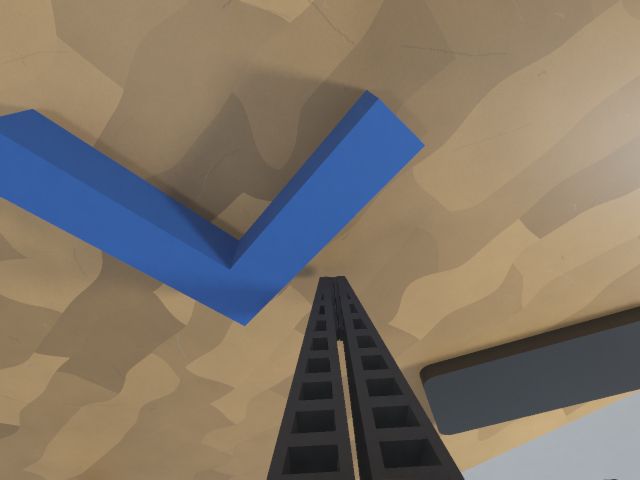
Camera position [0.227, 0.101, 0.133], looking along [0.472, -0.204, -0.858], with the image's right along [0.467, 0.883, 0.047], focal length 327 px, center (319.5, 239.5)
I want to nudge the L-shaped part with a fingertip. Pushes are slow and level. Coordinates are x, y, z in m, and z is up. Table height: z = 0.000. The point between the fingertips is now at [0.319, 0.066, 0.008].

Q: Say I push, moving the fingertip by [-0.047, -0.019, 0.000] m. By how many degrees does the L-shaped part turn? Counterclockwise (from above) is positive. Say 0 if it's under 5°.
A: 0

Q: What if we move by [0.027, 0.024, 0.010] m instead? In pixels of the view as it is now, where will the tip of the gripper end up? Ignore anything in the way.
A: [403, 313]
